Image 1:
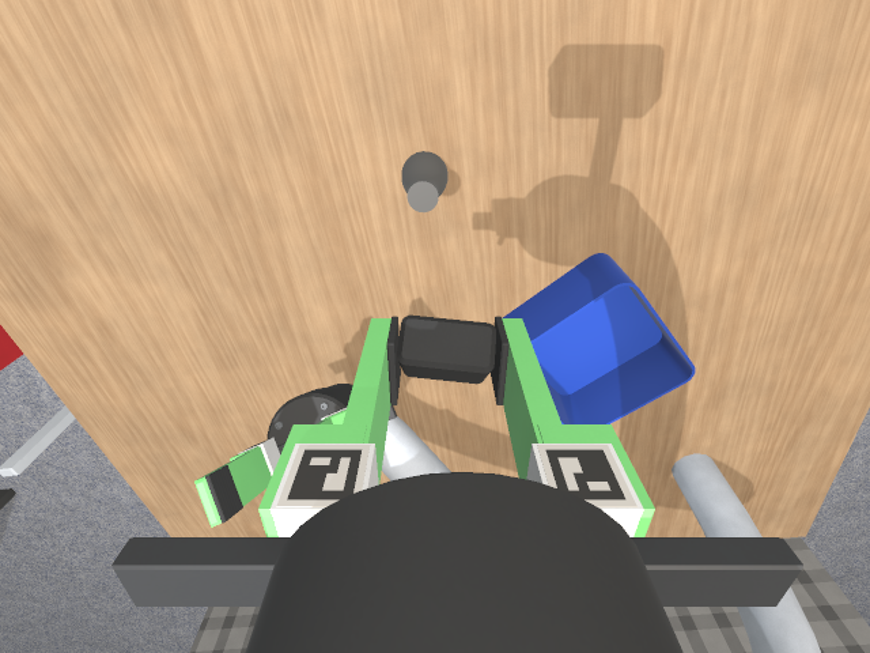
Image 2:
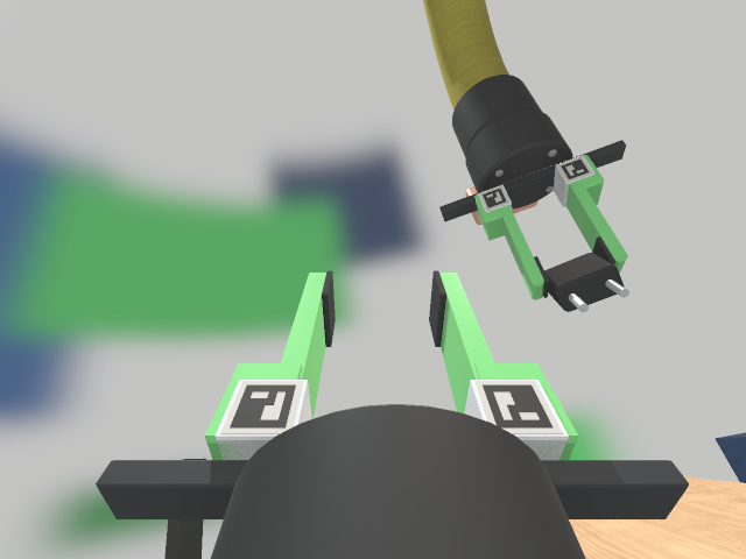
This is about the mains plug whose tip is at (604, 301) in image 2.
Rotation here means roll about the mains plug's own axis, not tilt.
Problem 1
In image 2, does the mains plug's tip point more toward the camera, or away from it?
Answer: toward
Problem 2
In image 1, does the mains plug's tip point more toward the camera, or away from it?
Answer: away
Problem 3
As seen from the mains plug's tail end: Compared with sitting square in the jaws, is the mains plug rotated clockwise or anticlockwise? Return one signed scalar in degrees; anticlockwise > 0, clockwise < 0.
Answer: -6
